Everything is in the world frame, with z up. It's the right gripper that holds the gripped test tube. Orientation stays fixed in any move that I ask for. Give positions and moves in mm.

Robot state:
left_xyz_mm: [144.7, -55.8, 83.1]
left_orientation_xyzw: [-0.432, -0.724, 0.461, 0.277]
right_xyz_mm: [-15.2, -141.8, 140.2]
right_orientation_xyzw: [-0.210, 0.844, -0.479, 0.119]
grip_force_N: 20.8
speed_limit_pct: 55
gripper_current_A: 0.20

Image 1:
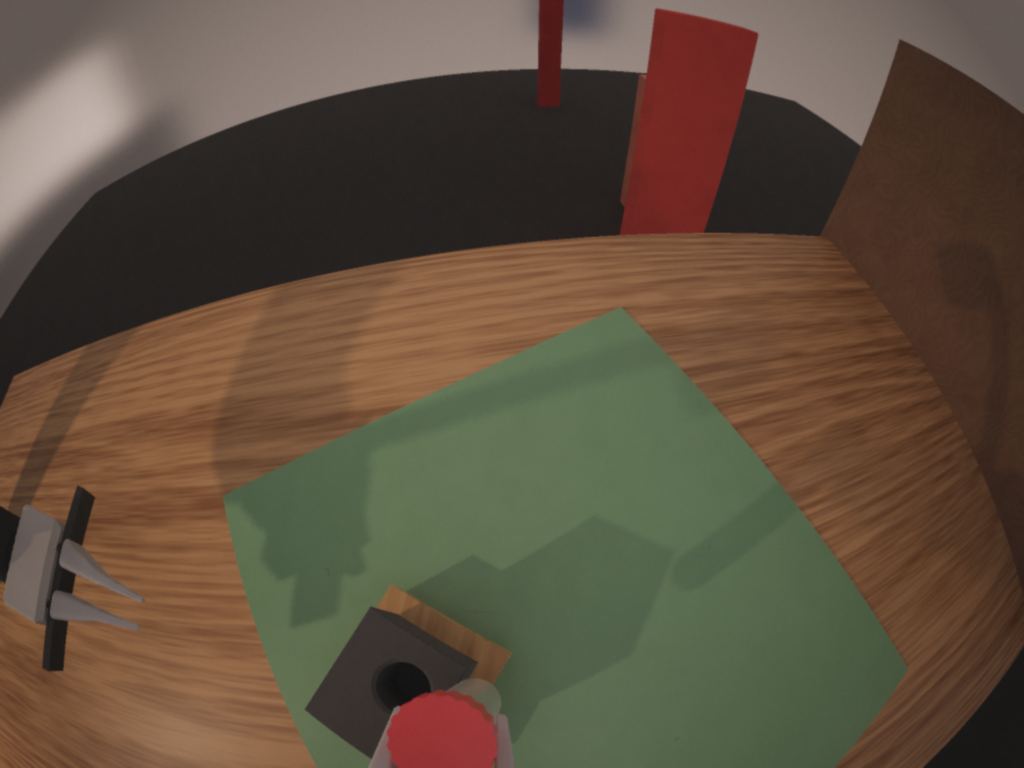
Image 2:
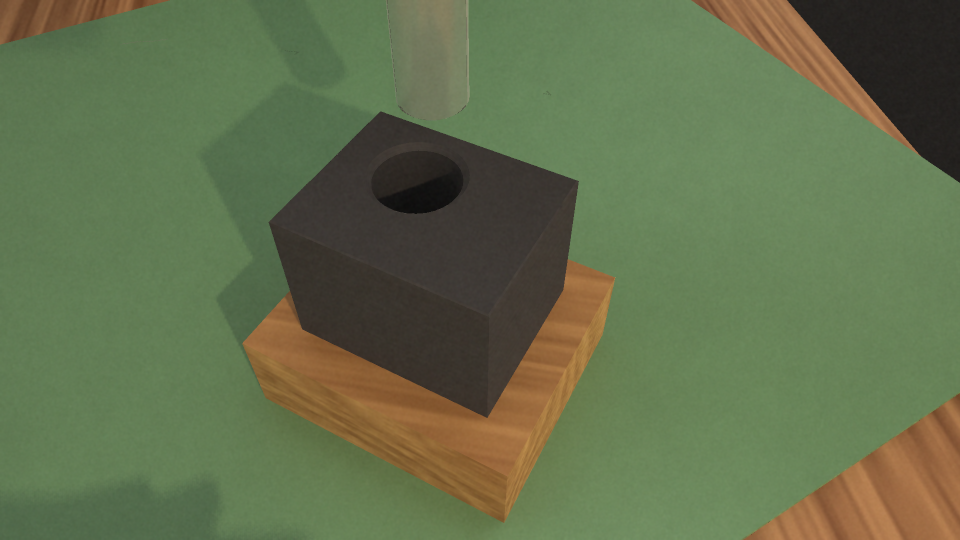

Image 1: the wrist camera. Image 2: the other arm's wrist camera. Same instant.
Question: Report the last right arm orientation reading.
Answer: [-0.210, 0.844, -0.479, 0.119]
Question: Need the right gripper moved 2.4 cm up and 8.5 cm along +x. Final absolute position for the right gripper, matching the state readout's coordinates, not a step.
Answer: [69.8, -141.8, 164.2]
